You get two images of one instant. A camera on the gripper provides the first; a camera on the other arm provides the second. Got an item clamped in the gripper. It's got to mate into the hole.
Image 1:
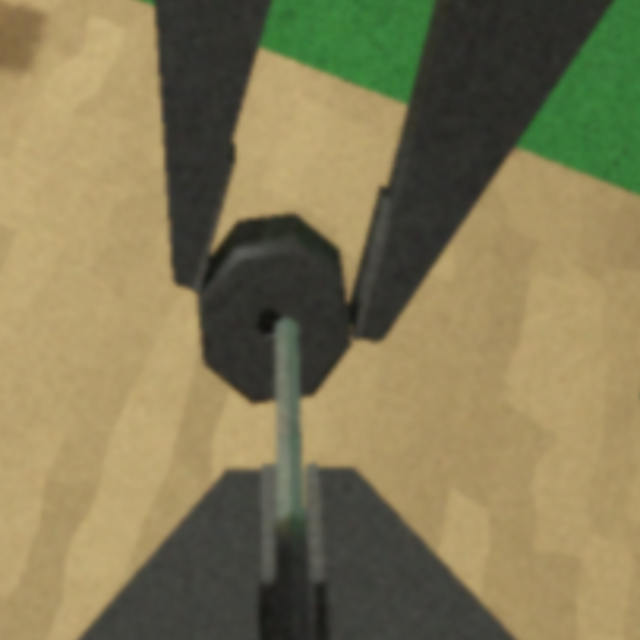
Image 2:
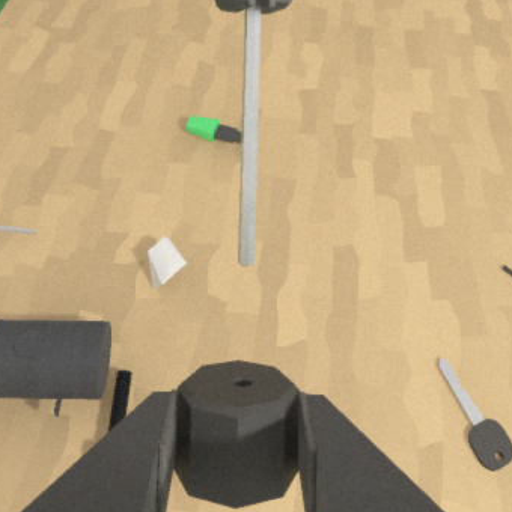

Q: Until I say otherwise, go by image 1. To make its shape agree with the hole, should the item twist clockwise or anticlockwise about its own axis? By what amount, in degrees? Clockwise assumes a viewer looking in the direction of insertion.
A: Hard to tell from this view: probably between 36° clockwise and 4° clockwise. I'd look again from closer, or from another side.
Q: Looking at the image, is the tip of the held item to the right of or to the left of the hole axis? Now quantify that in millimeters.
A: Right, 2.5 mm
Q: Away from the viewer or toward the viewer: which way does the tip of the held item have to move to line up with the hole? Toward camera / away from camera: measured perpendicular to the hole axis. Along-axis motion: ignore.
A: Away
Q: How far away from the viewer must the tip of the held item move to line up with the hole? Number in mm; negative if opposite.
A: 8.4
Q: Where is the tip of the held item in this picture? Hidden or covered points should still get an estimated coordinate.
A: (286, 329)
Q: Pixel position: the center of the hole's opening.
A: (269, 323)
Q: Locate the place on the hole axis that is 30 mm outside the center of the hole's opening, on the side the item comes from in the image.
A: (268, 412)
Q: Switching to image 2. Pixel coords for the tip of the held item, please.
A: (246, 264)
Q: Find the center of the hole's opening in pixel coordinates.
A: (242, 382)
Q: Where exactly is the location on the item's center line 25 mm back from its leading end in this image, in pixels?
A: (249, 134)
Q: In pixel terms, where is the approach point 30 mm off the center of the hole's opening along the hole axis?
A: (246, 227)
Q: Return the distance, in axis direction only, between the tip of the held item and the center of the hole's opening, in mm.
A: 24.6 mm
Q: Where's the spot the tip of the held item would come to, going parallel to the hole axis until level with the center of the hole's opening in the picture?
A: (242, 401)
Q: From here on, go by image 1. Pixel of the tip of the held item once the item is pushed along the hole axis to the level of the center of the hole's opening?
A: (285, 266)
